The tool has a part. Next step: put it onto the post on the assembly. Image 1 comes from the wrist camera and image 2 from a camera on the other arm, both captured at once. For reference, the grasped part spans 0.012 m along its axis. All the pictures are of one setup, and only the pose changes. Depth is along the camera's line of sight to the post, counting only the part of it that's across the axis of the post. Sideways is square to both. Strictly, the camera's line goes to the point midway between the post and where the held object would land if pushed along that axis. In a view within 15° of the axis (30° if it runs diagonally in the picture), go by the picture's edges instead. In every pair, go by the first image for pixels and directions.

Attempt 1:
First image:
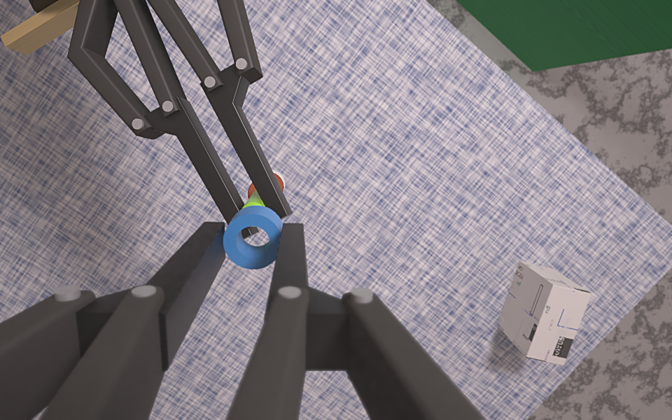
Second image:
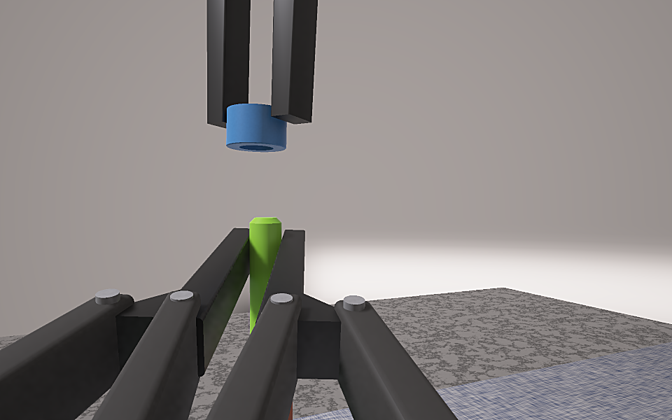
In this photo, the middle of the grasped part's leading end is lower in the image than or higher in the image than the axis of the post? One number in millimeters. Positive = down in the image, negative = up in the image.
+1
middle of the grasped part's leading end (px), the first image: (256, 231)
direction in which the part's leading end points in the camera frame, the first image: [-0.05, -0.25, 0.97]

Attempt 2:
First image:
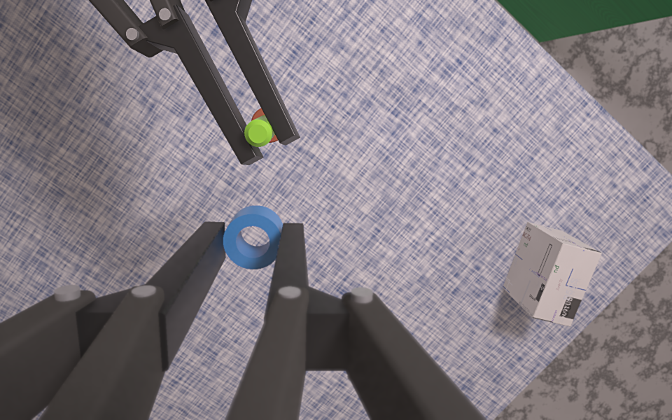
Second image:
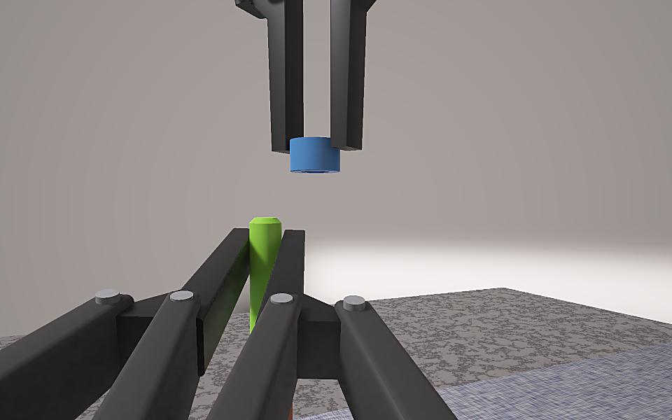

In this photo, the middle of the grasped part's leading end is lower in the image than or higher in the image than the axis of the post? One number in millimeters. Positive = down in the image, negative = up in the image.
+33
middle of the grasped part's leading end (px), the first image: (256, 231)
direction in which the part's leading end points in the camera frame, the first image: [-0.05, -0.25, 0.97]

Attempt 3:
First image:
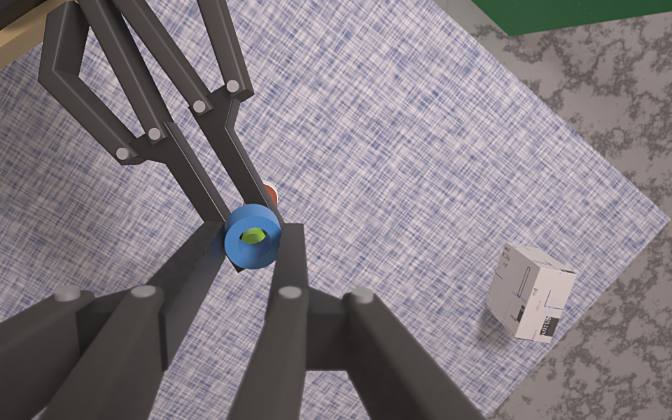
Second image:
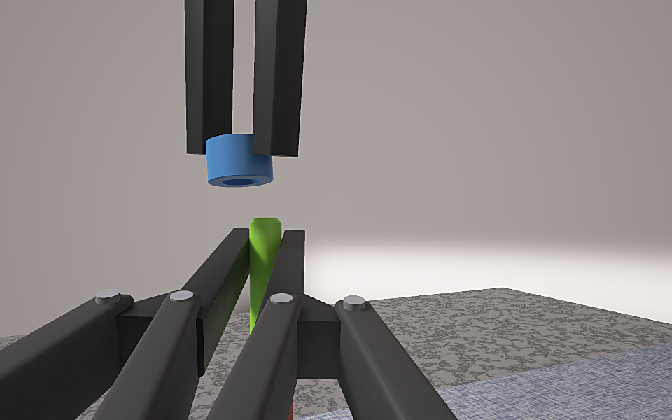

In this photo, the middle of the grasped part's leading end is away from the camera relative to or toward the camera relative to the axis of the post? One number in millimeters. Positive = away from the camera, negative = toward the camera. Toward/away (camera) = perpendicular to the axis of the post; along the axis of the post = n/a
-11
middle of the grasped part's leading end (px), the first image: (252, 229)
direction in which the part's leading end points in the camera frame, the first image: [-0.24, -0.34, 0.91]

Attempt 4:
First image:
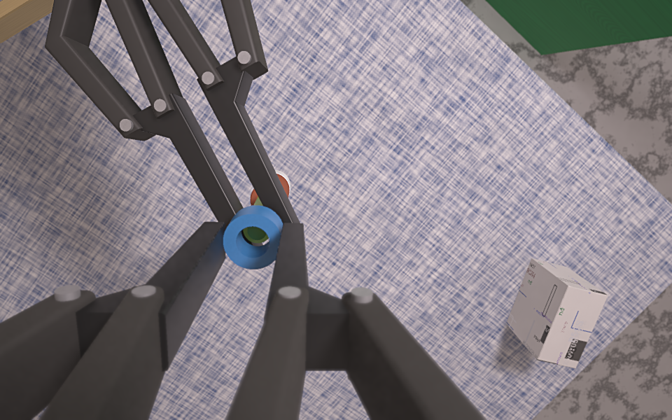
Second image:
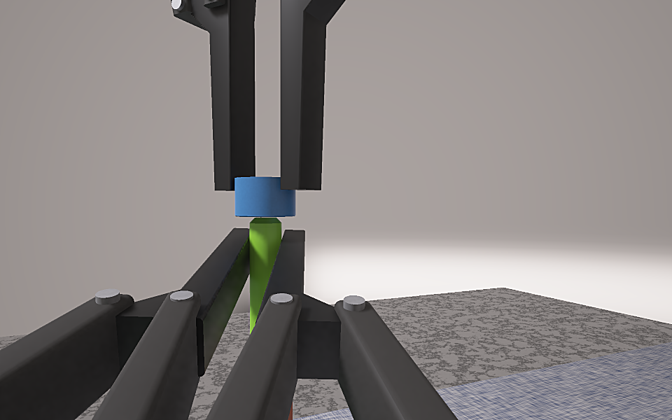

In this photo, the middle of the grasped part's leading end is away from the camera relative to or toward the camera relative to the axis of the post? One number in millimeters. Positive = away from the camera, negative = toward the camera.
0
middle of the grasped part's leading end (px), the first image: (256, 231)
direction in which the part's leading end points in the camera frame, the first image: [-0.05, -0.25, 0.97]

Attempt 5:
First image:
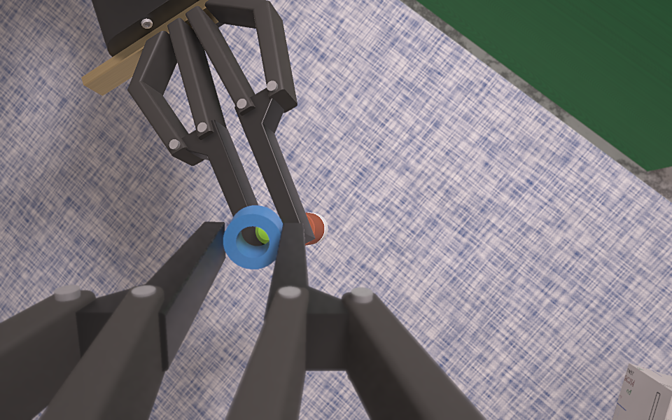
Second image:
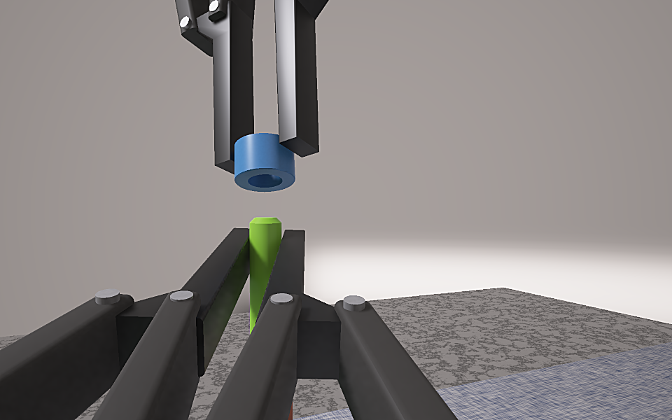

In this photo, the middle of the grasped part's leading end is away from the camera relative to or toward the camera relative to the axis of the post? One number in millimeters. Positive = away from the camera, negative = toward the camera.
0
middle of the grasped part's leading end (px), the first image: (256, 231)
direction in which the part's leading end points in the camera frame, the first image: [-0.05, -0.25, 0.97]

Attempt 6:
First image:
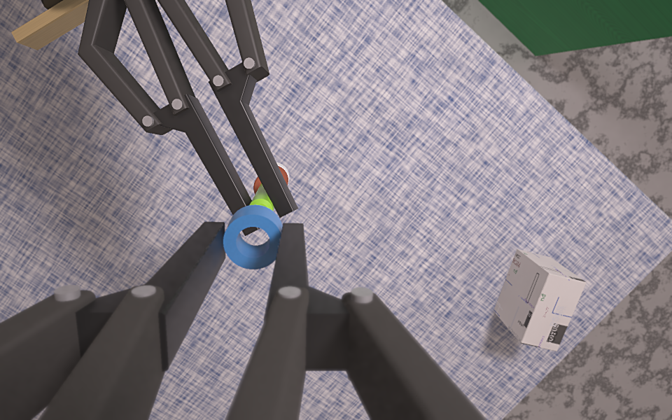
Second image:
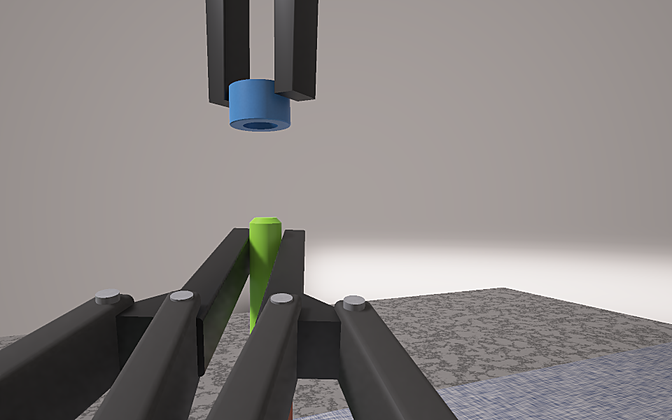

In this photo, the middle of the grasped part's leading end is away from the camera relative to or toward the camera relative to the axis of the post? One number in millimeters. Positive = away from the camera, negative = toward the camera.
-1
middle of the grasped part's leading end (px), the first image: (255, 230)
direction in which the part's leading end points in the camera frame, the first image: [-0.10, -0.28, 0.96]
